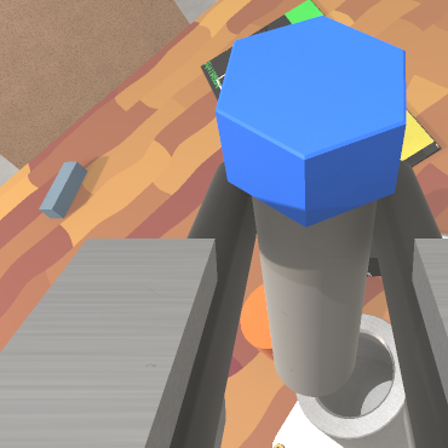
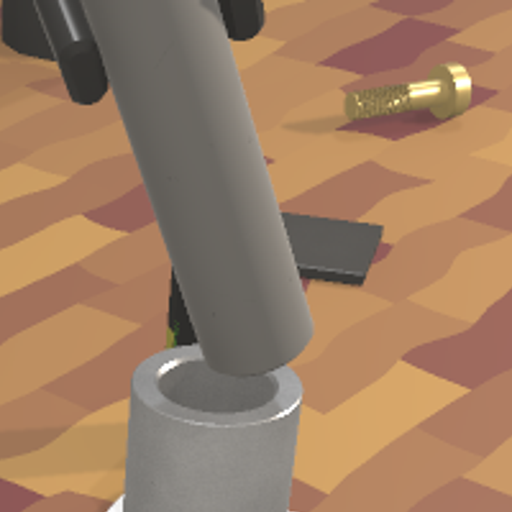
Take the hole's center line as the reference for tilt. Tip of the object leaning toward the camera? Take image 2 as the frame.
No

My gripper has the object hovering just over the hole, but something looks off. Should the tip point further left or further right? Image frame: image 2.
Further left.

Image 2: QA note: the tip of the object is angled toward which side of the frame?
Right

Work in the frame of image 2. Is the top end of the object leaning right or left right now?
Left

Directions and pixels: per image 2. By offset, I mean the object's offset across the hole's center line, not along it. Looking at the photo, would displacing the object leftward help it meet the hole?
Yes

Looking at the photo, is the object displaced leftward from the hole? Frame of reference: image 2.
No
